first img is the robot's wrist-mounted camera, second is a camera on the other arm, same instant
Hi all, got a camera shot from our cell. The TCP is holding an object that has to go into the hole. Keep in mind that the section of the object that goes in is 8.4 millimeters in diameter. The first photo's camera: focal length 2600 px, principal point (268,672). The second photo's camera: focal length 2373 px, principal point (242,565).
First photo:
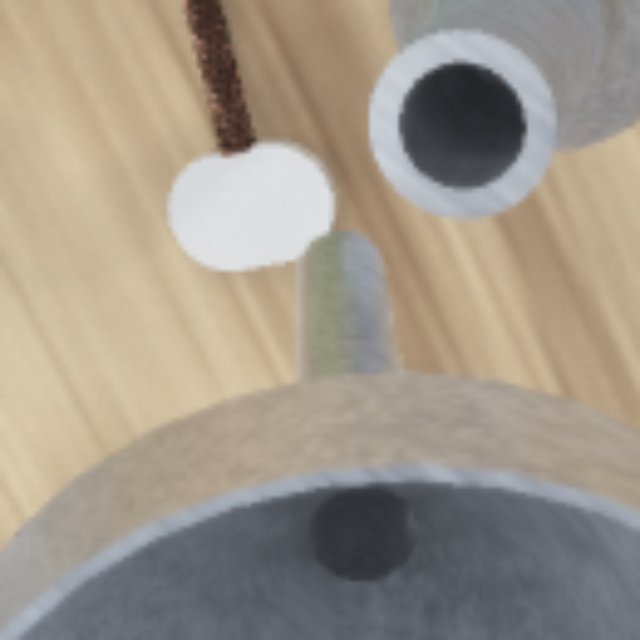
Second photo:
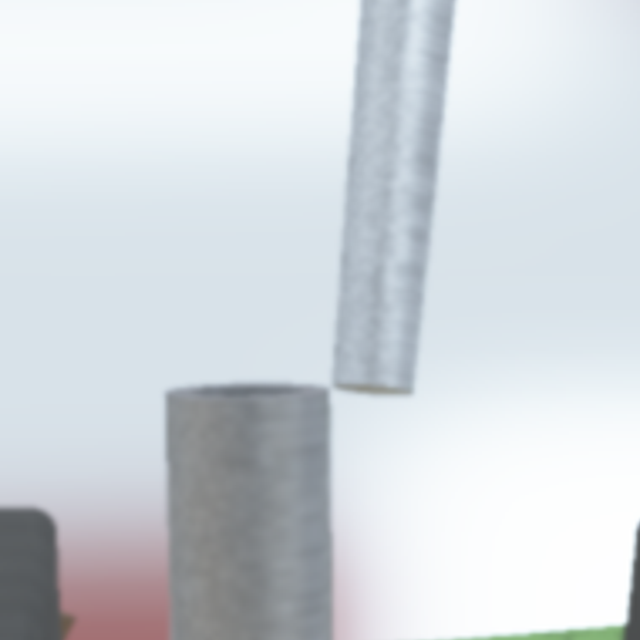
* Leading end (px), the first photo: (341,271)
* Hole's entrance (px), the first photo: (462,126)
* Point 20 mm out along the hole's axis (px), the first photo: (414,201)
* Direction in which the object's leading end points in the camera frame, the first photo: [-0.01, -0.52, 0.86]
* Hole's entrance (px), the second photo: (247,390)
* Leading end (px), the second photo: (372,390)
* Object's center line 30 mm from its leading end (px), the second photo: (405,24)
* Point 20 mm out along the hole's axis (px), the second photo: (242,152)
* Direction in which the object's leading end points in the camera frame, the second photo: [-0.09, 0.99, -0.05]
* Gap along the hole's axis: 1 mm
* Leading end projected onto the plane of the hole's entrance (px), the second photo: (372,401)
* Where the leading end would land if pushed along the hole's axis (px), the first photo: (343,267)
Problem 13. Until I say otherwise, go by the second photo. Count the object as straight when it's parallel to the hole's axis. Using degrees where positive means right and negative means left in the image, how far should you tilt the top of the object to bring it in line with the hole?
-6°
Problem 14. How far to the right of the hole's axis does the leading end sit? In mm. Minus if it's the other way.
10
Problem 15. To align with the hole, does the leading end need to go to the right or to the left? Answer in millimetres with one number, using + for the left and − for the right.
10
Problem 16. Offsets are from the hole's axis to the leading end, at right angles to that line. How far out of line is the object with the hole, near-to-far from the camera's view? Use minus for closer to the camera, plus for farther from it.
-10 mm
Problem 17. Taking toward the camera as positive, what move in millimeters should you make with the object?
-10 mm
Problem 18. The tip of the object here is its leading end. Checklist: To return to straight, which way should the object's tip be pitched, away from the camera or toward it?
The tip should be pitched 13° away from the camera.
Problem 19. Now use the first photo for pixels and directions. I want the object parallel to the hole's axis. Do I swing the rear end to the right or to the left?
Left
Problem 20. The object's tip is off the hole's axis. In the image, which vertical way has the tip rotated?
Up
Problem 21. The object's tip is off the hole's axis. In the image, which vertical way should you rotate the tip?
Down
